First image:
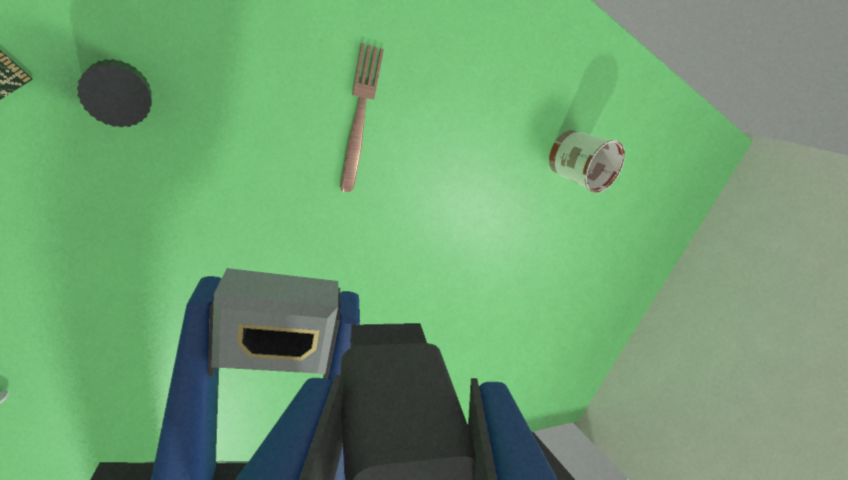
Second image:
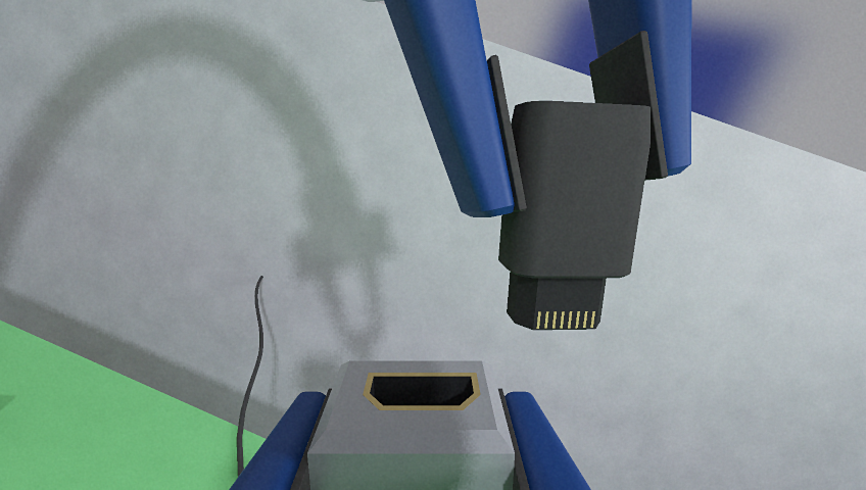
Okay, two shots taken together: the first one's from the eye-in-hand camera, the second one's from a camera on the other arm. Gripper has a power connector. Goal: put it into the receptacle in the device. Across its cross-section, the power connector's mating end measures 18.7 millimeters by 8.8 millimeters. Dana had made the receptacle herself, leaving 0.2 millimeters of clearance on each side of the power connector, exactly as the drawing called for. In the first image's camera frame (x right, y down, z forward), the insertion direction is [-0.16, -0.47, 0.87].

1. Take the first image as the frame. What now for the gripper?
Tilt the power connector's back end 2° left and 2° away from the camera, pivoting on its leading end. Roll it 7° clockwise, as seen from its back end. Shift the power connector 0.0290 m left and 0.0093 m away from the camera. Then push it straight in.

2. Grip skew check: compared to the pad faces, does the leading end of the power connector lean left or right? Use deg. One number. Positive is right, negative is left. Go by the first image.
-13
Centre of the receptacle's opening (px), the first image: (278, 343)
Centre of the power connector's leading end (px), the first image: (385, 336)
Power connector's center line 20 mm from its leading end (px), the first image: (396, 391)
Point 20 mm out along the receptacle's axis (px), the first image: (266, 399)
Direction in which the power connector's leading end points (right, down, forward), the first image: [-0.21, -0.43, 0.88]
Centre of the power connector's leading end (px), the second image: (555, 321)
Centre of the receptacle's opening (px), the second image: (421, 390)
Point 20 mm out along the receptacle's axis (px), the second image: (421, 289)
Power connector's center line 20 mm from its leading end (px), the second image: (566, 227)
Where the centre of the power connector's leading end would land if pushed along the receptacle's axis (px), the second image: (552, 355)
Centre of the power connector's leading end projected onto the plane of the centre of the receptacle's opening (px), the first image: (382, 317)
